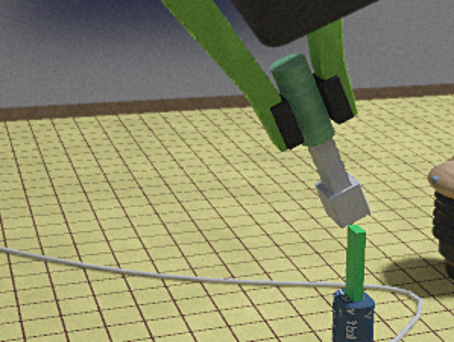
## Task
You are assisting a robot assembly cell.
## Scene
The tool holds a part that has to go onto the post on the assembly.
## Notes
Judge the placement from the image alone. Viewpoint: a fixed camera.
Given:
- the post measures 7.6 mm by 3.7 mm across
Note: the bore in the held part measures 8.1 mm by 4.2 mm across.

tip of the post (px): [356, 228]
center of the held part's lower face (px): [348, 213]
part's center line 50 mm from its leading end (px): [294, 78]
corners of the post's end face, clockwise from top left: [347, 225], [357, 224], [366, 231], [356, 233]
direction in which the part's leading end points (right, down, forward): [0.33, 0.85, 0.42]
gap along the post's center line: 6.2 mm
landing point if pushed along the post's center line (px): [348, 231]
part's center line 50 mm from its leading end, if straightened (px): [354, 62]
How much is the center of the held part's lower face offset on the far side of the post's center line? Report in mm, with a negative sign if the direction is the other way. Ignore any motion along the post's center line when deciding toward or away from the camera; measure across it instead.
-2.7
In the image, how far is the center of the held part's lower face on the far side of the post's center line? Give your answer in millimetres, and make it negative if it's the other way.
-2.7
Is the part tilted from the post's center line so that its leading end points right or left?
right
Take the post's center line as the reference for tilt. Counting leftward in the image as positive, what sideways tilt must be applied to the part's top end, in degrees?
-21°
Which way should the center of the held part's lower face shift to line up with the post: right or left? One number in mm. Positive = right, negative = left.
2.8
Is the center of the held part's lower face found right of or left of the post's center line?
left
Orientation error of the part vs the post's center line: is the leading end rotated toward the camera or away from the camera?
away
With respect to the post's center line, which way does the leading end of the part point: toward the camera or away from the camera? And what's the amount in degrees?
away, 10°
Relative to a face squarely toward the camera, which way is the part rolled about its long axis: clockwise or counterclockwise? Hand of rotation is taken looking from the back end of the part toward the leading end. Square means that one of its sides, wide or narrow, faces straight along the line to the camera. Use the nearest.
counterclockwise
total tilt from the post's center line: 23°
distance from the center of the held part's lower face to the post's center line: 3.9 mm
